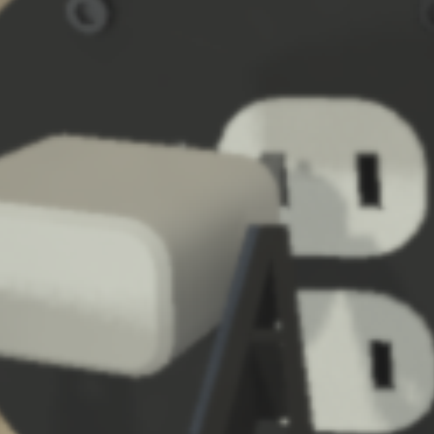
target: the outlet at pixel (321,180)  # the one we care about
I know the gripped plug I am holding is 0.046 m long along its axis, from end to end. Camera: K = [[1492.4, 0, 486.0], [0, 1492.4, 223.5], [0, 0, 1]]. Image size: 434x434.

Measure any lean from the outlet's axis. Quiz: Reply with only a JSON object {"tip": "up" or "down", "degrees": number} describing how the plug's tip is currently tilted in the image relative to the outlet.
{"tip": "down", "degrees": 7}

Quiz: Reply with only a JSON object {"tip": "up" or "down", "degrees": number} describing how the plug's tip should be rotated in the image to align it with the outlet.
{"tip": "up", "degrees": 7}

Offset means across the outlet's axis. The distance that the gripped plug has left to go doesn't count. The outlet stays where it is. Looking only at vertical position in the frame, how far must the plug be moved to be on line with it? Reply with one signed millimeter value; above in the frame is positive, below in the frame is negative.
-6 mm

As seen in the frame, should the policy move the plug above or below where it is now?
Below

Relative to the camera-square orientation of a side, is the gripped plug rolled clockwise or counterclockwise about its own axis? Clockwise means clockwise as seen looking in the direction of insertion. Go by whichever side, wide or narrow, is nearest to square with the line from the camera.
Clockwise

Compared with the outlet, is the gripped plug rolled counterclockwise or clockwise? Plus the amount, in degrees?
Clockwise, 2 degrees

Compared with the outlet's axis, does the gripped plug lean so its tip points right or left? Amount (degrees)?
Right, 8 degrees

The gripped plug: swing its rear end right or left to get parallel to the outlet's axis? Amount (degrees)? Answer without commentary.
Right, 8 degrees

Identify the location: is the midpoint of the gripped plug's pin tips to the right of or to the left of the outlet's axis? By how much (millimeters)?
Left, 8 mm

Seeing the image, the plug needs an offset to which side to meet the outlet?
The right
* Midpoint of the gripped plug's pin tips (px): [229, 170]
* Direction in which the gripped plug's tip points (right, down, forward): [0.27, -0.28, 0.92]
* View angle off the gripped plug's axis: 29 degrees
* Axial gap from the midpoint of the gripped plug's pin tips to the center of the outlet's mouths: 13 mm
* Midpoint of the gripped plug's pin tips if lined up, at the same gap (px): [297, 220]
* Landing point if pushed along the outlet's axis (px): [258, 133]
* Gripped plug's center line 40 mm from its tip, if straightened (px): [114, 319]
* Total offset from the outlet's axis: 10 mm
